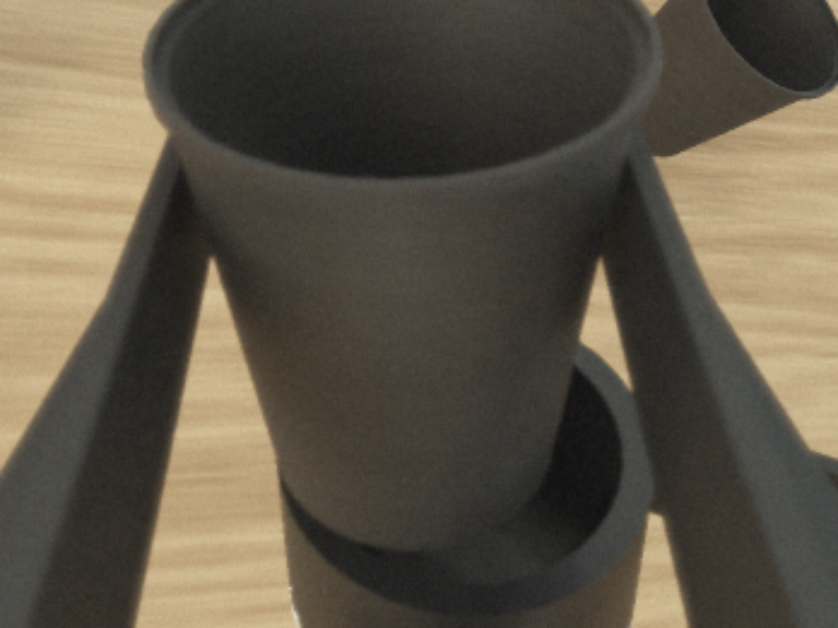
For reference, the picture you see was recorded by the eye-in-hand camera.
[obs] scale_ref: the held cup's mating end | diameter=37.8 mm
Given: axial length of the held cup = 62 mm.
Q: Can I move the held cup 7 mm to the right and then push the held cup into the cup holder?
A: Yes. It's already straight, so go ahead.
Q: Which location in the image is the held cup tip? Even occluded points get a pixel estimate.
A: (413,427)
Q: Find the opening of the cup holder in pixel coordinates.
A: (463,438)
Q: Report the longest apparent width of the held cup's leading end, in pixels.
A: 277 px
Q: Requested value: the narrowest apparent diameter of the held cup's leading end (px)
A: 220 px
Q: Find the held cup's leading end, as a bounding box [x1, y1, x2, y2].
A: [275, 328, 552, 550]
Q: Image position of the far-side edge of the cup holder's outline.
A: (461,324)
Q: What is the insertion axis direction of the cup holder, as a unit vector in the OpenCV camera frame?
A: [0.02, 0.86, 0.51]
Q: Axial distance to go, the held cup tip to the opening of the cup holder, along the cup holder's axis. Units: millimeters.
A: 3 mm
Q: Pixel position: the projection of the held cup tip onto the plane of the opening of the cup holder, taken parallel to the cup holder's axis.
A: (413,441)
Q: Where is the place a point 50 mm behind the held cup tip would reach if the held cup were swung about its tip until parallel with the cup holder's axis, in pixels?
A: (410,128)
